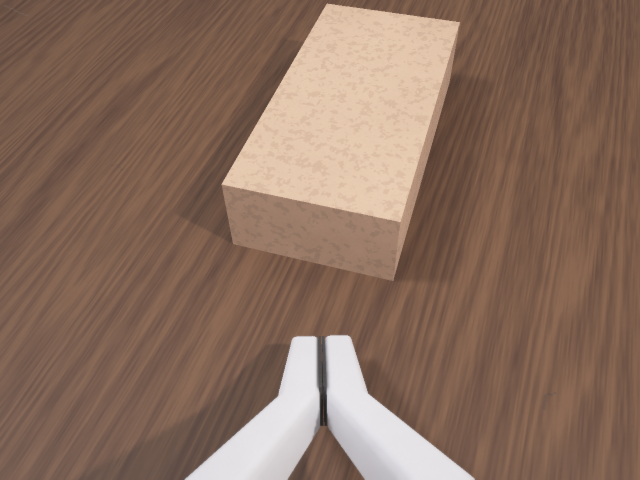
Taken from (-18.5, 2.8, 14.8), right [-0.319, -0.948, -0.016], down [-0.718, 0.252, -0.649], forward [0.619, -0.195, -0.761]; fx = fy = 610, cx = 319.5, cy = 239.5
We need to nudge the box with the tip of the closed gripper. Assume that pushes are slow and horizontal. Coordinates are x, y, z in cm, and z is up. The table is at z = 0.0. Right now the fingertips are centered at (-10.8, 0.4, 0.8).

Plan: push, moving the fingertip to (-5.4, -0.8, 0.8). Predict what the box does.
It slides, and turns clockwise by about 5° (seen from above).

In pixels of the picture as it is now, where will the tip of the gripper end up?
(303, 201)

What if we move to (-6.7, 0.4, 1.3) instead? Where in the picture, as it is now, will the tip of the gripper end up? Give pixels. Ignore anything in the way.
(276, 228)
